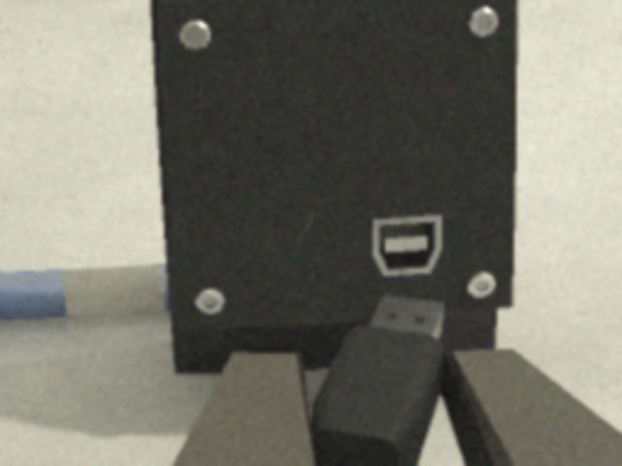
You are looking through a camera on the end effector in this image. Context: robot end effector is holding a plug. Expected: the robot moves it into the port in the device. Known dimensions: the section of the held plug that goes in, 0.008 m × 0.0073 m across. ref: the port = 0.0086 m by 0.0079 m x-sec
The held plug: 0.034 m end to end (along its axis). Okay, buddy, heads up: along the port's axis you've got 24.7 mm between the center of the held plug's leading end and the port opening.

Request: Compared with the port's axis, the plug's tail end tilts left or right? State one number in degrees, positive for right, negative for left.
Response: -18
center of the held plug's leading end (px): (412, 321)
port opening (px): (407, 246)
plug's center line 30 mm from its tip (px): (360, 446)
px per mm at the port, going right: 6.6
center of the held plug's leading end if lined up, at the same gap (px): (434, 320)
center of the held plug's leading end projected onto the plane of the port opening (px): (388, 246)
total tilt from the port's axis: 19 deg
